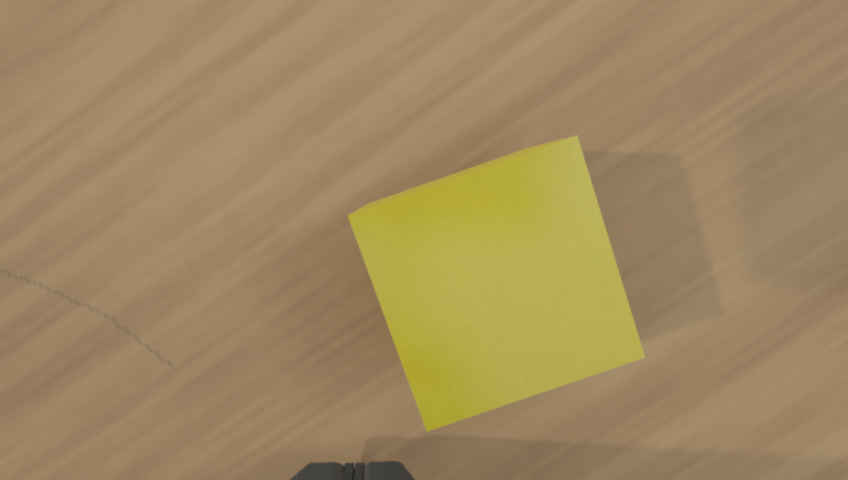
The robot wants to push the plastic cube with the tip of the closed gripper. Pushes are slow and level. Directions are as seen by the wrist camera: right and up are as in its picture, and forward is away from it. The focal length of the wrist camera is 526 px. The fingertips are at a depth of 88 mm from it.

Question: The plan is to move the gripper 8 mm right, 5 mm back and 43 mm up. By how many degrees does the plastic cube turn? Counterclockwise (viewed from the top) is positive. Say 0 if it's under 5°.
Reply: -32

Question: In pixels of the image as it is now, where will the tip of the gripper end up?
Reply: (405, 214)

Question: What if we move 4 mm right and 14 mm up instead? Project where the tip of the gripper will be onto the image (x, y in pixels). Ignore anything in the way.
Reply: (381, 386)
